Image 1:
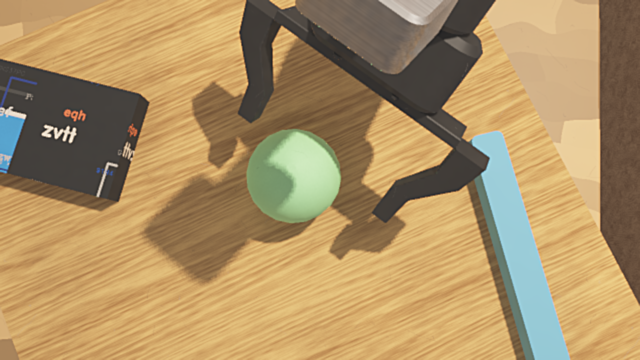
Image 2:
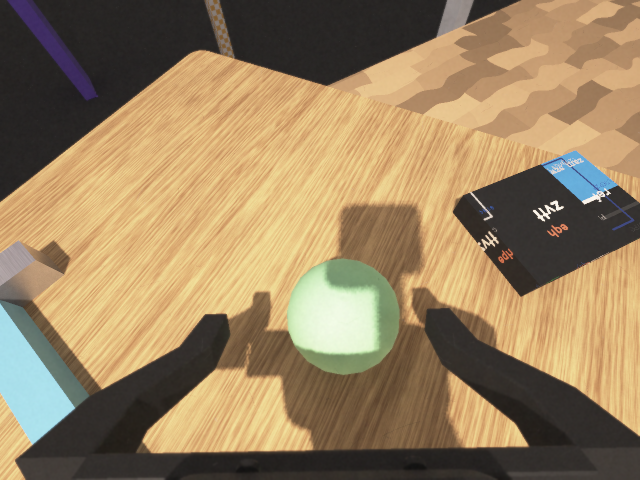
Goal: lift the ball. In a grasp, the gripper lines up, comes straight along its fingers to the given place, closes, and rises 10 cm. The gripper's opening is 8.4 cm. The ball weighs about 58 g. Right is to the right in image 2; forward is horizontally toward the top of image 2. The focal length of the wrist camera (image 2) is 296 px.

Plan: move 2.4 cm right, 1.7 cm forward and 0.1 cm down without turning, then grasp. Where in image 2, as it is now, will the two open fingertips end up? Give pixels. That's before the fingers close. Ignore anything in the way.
(286, 287) and (471, 282)

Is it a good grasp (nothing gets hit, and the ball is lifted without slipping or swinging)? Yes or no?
No

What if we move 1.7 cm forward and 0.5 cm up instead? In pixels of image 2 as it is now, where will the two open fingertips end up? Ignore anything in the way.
(231, 284) and (421, 279)

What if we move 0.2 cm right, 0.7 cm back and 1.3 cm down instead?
(239, 346) and (425, 342)
